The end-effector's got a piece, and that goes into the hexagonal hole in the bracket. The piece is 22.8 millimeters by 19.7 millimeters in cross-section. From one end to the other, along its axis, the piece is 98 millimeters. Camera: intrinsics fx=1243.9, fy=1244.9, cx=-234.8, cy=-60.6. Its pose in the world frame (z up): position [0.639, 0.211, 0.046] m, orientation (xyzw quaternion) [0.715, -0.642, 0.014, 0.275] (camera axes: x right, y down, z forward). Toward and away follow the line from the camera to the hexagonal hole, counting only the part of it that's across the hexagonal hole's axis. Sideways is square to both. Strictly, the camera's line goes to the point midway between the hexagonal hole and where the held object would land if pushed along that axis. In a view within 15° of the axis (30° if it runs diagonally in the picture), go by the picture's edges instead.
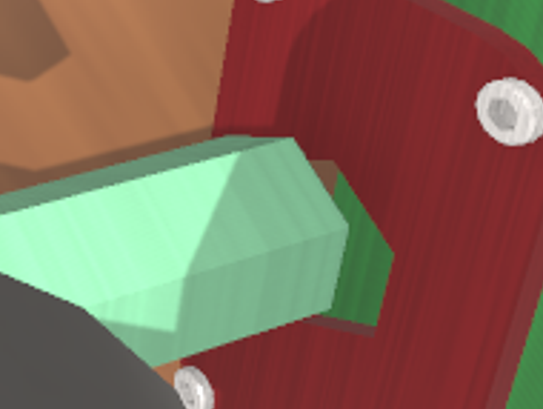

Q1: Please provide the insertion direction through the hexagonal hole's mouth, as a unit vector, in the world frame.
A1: [0.19, -0.98, 0.00]

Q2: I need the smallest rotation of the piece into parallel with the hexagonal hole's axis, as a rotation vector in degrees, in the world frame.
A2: [0, 0, 0]

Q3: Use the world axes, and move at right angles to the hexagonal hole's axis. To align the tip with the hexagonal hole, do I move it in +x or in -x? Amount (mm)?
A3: 6 mm -x

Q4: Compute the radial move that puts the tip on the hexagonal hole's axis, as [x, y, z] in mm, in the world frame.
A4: [-6.5, -1.3, -0.8]

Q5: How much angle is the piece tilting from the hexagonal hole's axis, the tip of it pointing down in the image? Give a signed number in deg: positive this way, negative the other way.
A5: 0

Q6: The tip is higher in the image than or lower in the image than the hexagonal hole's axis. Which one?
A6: higher

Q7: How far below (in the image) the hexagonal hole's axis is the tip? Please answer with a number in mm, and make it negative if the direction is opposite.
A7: -4

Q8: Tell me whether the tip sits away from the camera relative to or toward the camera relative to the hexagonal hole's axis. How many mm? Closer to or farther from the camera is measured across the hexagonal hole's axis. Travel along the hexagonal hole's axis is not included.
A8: 5 mm toward

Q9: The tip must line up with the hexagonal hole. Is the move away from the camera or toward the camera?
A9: away
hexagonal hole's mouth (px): [315, 243]
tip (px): [284, 216]
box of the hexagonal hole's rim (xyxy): [250, 158, 391, 335]
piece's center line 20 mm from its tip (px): [146, 257]
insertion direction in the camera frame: [0.93, -0.16, 0.34]
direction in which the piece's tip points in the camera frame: [0.93, -0.16, 0.34]
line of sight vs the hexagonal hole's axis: 51°
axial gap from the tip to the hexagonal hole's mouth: 7 mm
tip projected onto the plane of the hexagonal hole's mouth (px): [330, 203]
